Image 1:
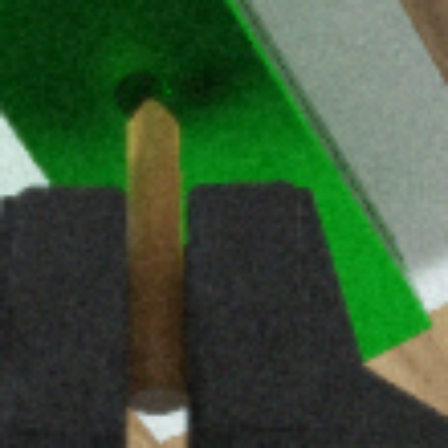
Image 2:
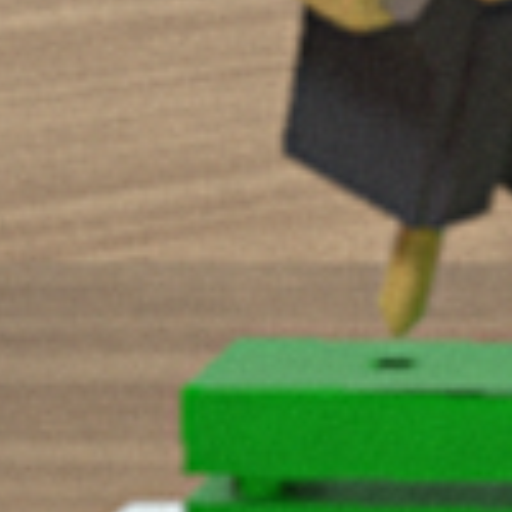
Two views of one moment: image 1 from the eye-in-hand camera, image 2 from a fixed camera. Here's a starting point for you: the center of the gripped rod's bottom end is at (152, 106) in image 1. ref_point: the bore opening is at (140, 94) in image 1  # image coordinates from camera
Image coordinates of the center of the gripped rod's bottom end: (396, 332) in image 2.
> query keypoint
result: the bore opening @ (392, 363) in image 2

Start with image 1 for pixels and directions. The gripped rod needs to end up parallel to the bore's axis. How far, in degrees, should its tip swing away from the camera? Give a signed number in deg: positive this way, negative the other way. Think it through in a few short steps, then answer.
Tip at (152, 106)
20 mm back along its center line: (156, 309)
If it were straight, that would be at (177, 239)
The difference has a component of 75.6 px further from the camera
At about 11.12 px/mm, that's 75.6 / 11.12 = 6.8 mm
Its tail end leans asin(6.8 / 20) = 20° that way, so its tip points nearer to the camera
So: 20
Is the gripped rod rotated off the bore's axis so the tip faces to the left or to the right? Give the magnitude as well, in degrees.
7° right
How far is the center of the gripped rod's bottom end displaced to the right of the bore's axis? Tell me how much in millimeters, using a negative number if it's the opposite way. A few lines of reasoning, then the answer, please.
Tip at (152, 106), bore at (140, 94)
Gap along the axis ≈ 2.5 mm
Pushed straight in, it lands at (149, 92)
Its miss has a component of 9.2 px to the right
Scale that way ≈ 12.2 px/mm
Offset = 9.2 / 12.2 = 0.8 mm
So: 0.8
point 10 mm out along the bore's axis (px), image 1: (151, 154)
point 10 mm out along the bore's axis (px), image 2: (390, 244)
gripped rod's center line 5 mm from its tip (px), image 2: (409, 280)
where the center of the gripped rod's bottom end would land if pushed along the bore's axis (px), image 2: (396, 362)
